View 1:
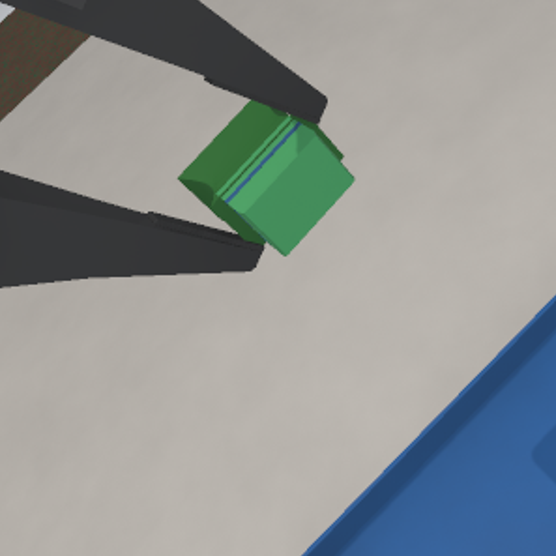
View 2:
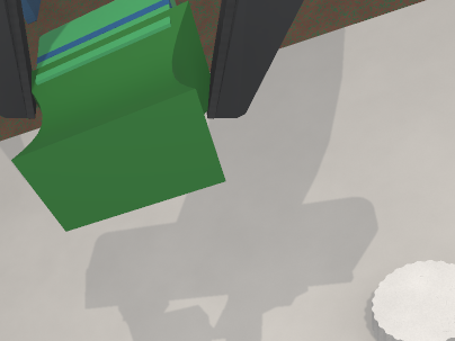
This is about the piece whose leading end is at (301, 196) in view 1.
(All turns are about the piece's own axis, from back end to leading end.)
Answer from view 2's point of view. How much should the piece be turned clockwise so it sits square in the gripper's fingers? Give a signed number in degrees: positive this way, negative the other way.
23.5
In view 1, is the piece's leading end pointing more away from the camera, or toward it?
Toward
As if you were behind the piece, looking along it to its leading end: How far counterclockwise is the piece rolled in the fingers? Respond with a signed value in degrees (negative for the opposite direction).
23.5
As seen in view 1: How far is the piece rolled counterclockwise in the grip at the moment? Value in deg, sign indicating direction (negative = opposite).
-23.5
